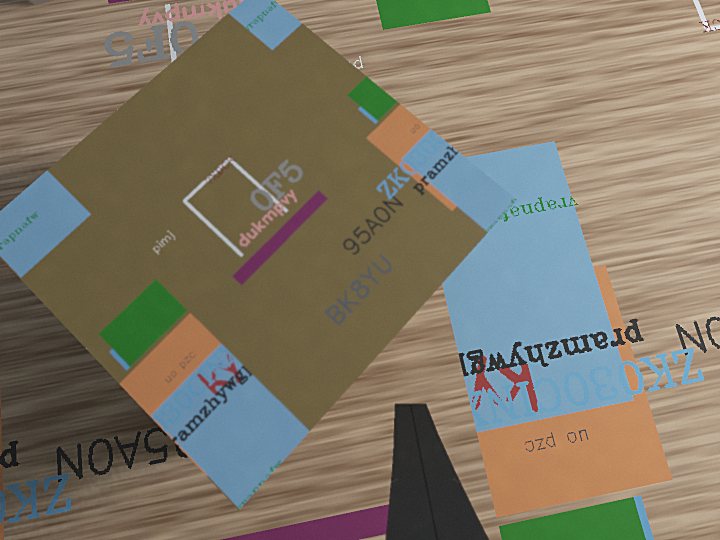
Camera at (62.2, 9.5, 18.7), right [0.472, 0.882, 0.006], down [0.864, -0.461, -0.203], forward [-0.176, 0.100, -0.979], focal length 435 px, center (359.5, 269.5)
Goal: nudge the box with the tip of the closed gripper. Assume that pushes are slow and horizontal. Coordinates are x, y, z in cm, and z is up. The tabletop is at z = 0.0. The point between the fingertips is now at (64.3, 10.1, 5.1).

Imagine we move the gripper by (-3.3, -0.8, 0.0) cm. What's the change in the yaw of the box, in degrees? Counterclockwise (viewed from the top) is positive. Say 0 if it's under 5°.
0

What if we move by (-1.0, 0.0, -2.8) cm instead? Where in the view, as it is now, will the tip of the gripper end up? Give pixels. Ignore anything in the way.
(386, 381)

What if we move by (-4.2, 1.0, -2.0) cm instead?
(369, 289)
